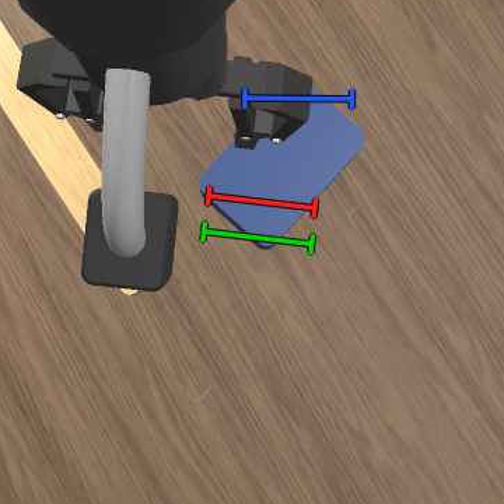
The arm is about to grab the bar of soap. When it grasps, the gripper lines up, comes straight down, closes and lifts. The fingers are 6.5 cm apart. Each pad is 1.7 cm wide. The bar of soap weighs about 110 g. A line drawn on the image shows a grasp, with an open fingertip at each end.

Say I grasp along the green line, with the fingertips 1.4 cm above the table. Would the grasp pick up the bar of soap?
No.
